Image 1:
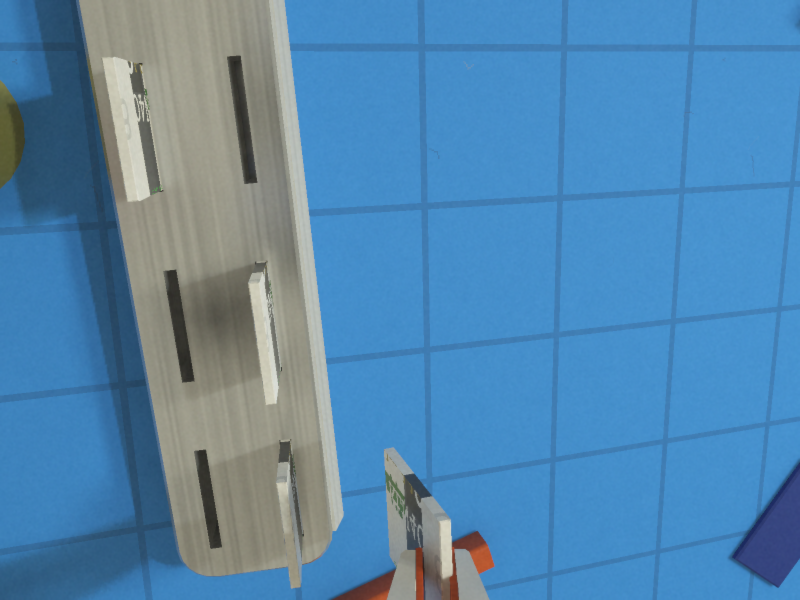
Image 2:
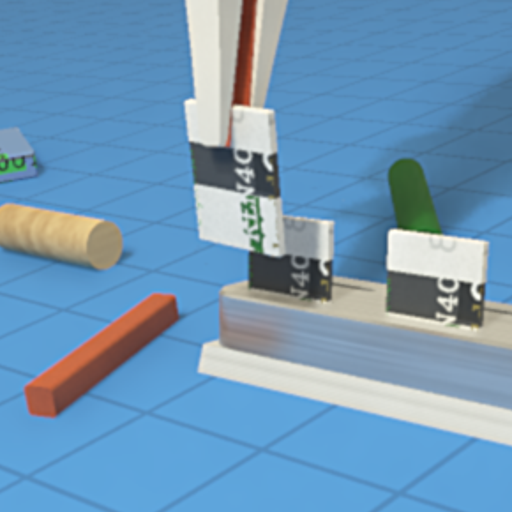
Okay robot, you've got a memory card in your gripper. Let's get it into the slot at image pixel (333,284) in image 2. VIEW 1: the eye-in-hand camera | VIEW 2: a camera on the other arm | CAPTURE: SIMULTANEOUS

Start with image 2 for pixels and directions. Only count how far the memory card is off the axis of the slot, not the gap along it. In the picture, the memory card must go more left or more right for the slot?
More right
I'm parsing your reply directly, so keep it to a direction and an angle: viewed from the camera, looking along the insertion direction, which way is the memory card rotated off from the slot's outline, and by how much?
clockwise 3°
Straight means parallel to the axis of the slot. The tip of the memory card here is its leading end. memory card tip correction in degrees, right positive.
-5
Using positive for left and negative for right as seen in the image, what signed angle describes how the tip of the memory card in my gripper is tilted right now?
-5°
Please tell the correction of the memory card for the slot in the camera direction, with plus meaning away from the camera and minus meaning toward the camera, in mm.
+33.4 mm
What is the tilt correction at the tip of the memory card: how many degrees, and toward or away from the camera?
11° toward the camera
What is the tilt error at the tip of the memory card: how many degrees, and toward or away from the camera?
11° away from the camera
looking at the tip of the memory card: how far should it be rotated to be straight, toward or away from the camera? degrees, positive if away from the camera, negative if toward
-11°
